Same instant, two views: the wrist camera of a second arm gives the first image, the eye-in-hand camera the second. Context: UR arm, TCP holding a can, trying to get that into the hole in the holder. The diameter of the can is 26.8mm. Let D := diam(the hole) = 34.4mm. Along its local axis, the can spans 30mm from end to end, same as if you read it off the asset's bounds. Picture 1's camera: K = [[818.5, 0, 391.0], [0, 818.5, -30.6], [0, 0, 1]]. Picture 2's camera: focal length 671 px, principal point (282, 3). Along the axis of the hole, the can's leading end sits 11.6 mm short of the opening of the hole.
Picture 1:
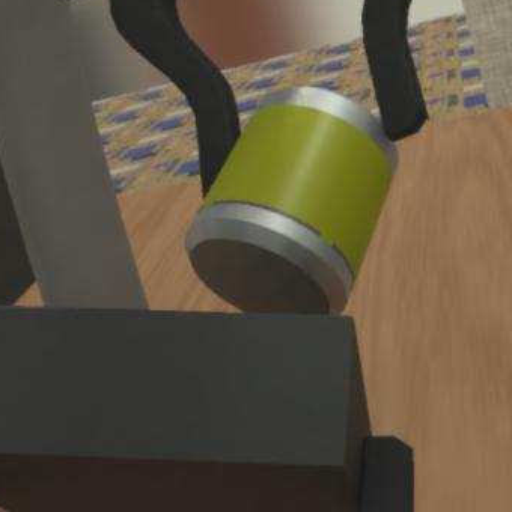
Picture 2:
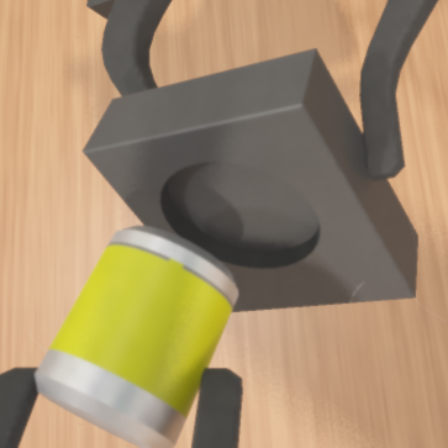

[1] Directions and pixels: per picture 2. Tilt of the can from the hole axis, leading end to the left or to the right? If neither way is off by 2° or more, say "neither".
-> Right
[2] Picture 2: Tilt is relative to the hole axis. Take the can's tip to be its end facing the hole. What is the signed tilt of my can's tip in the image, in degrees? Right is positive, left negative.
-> 7°
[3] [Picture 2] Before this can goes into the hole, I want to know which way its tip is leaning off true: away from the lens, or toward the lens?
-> Toward the lens
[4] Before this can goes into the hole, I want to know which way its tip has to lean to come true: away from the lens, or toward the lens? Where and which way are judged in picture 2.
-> Away from the lens
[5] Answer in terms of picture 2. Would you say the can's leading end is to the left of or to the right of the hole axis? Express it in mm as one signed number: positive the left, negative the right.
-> 8.9
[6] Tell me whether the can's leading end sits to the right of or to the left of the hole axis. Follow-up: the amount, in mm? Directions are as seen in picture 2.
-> 8.9 mm left
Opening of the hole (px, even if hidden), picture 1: (201, 375)
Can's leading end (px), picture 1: (259, 284)
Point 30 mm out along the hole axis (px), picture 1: (235, 187)
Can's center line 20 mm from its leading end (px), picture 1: (308, 177)
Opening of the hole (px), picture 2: (238, 218)
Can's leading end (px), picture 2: (179, 256)
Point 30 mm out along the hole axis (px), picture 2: (195, 362)
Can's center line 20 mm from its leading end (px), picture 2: (128, 361)
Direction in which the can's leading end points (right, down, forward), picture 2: [0.37, -0.71, 0.60]
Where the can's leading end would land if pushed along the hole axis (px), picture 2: (197, 208)
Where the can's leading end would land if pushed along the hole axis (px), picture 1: (246, 366)
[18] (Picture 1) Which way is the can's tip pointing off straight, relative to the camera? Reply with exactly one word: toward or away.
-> toward
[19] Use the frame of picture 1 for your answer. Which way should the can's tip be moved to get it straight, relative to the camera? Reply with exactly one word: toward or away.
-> away
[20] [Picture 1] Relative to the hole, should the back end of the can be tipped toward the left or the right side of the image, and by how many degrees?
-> Toward the left side, 16 degrees
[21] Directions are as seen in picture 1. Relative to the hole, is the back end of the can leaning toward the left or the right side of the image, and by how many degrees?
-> Toward the right side, 16 degrees
